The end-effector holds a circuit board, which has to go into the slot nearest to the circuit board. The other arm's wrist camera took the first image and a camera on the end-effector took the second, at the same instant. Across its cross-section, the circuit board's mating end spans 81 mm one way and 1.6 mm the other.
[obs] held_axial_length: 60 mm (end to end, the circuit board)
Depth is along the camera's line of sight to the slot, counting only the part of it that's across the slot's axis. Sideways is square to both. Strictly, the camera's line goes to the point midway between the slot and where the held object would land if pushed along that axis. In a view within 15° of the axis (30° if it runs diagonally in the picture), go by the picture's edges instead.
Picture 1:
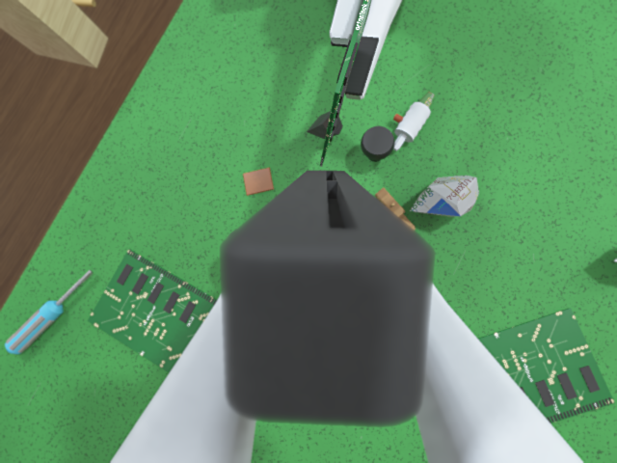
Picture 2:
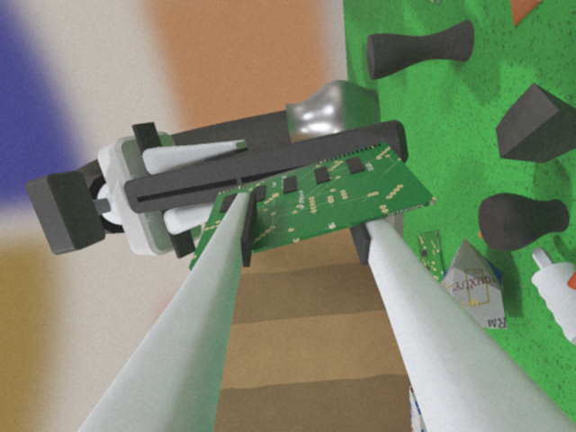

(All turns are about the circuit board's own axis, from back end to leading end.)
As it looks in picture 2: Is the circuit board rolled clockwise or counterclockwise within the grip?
Counterclockwise
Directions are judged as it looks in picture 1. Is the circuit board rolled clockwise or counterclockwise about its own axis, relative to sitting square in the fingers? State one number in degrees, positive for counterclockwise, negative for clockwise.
-17.1
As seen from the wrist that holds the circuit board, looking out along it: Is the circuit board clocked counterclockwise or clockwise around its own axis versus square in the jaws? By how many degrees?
17.1° counterclockwise
